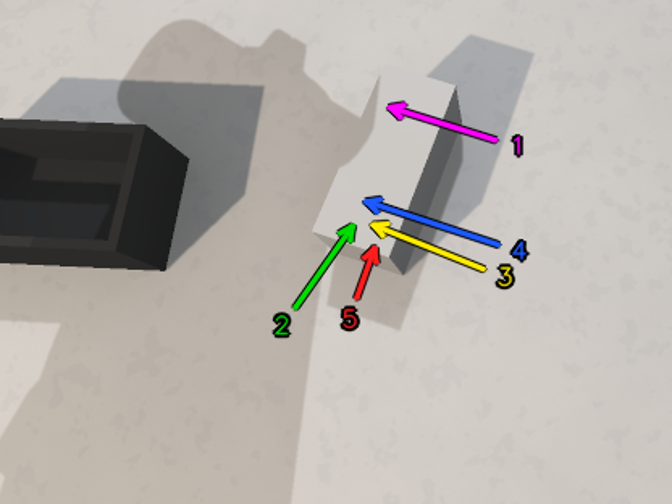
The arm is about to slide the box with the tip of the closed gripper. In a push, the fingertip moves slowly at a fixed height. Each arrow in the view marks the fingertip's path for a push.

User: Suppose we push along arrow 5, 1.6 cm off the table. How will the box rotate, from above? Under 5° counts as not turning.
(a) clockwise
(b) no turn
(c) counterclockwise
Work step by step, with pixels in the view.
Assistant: The push goes from (356, 297) to (374, 248).
In the view, it goes mostly up.
The center of mass is at (394, 171). Projected to the push's height, it's at (396, 175).
The push's line passes through the center of mass.
Pushing up, through the center of mass, slides it with almost no turn.
Answer: b
